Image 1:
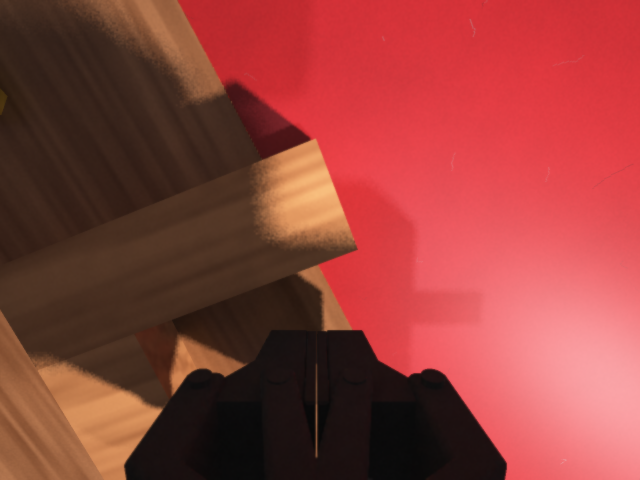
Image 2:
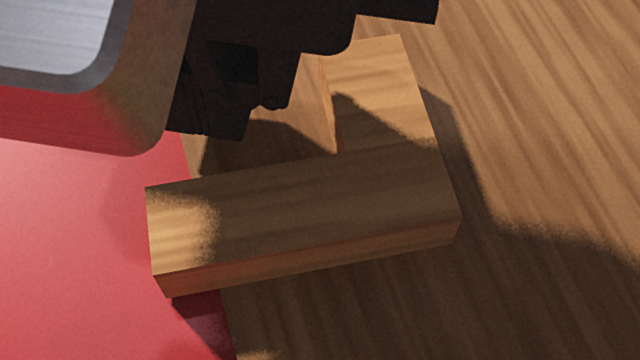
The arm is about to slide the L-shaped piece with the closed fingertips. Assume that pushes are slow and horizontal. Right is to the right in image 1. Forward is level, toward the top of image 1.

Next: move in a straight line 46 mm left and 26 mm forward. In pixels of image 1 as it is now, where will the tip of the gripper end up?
(131, 273)

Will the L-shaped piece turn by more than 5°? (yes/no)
yes

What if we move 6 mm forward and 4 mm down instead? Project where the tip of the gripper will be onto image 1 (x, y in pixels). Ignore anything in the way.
(318, 339)

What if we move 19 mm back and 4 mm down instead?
(316, 420)
